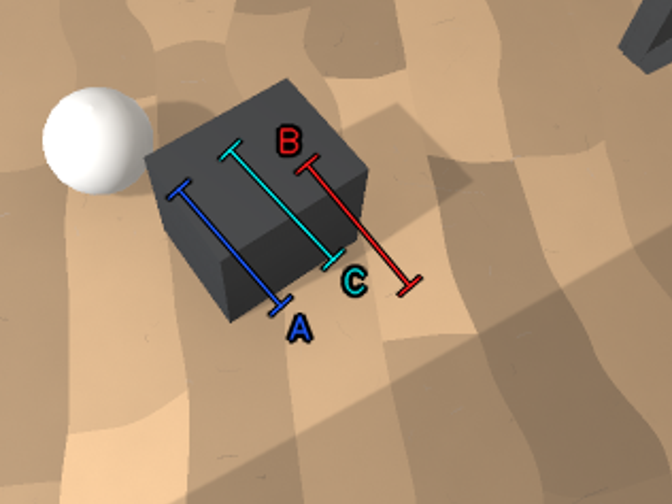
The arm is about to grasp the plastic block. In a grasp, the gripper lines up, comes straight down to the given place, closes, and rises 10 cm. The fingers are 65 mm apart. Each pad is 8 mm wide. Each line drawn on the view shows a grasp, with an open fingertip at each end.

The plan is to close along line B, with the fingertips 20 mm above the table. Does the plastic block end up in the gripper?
No.
